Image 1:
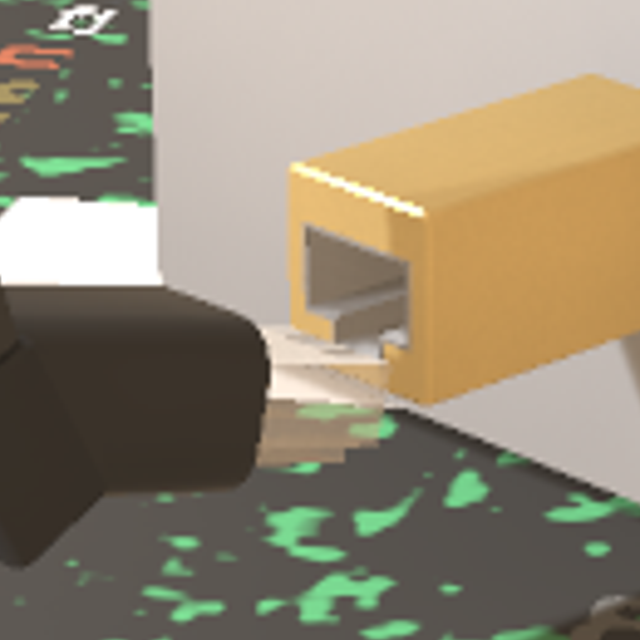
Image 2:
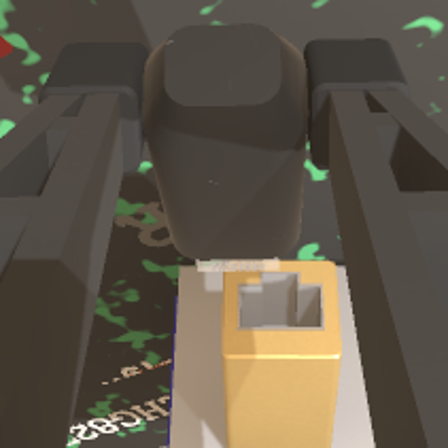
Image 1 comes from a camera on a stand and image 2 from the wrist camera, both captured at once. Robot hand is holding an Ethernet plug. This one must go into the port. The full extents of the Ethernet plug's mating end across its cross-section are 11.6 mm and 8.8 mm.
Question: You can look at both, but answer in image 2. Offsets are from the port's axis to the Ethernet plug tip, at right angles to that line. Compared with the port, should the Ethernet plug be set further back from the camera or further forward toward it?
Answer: Further forward
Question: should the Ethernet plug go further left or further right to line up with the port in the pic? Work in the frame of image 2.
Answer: further right
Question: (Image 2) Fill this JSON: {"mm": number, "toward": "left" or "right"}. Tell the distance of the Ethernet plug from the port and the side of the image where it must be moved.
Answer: {"mm": 6.2, "toward": "right"}
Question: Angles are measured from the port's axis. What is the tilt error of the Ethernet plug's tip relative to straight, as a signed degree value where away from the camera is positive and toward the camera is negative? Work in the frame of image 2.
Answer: +15°
